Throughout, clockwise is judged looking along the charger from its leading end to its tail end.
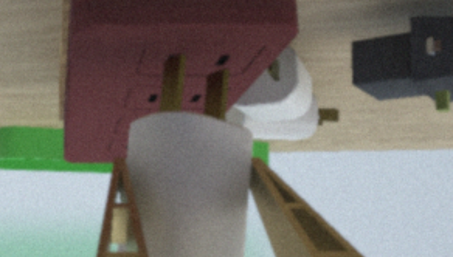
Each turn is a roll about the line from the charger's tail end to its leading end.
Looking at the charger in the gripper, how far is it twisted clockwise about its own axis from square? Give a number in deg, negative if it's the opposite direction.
-26
